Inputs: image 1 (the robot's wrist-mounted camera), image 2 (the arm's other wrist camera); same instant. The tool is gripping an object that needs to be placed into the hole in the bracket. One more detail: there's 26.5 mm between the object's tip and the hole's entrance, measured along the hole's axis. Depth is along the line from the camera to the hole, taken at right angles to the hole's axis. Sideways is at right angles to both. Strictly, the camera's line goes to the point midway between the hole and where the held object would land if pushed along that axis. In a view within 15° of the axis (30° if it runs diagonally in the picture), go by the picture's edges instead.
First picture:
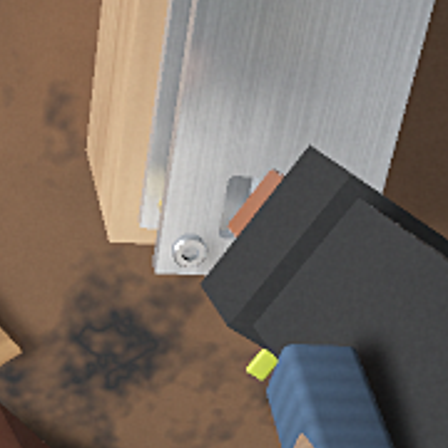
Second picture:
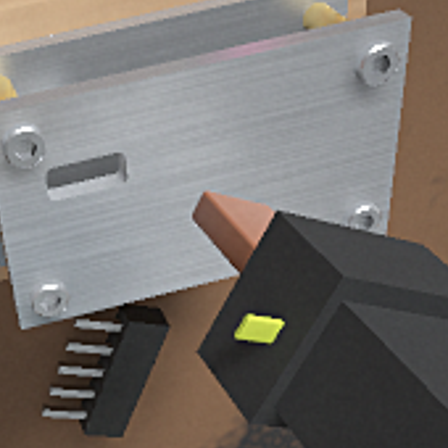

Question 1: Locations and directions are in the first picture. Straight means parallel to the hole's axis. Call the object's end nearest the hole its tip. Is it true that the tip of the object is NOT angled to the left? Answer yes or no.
no

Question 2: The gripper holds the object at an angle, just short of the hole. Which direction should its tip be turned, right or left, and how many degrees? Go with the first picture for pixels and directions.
Right, 6 degrees

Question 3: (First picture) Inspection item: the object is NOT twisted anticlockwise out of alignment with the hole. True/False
True

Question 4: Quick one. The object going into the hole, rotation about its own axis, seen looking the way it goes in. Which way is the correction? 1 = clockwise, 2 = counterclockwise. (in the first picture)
2

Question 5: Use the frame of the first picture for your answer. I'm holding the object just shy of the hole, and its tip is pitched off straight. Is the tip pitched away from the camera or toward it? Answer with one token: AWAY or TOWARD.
AWAY

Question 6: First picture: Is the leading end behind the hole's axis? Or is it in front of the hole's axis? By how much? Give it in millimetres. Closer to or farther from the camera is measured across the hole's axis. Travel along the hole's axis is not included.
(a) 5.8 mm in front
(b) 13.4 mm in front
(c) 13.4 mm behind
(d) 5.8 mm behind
b

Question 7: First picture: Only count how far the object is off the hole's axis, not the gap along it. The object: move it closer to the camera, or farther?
Farther
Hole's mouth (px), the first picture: (238, 208)
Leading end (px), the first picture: (258, 203)
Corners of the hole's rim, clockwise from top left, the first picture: (228, 175), (259, 177), (247, 239), (217, 238)
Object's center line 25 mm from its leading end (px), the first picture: (324, 267)
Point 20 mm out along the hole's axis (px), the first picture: (268, 258)
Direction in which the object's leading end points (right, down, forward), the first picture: [-0.05, -0.36, 0.93]
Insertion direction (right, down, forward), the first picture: [0.00, -0.45, 0.89]
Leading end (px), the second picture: (229, 211)
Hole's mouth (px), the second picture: (86, 176)
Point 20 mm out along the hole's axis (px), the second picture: (124, 244)
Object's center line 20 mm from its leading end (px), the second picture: (311, 299)
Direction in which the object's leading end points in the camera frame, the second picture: [-0.33, -0.62, 0.71]
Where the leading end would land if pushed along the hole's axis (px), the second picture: (163, 124)
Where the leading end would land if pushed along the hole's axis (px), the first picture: (219, 142)

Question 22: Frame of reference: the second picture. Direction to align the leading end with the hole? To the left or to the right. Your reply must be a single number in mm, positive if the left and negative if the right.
13.8

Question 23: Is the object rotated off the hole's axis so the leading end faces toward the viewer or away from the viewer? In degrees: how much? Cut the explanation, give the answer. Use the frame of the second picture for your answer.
5° toward

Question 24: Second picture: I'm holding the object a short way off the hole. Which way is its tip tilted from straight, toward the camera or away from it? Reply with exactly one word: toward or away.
toward
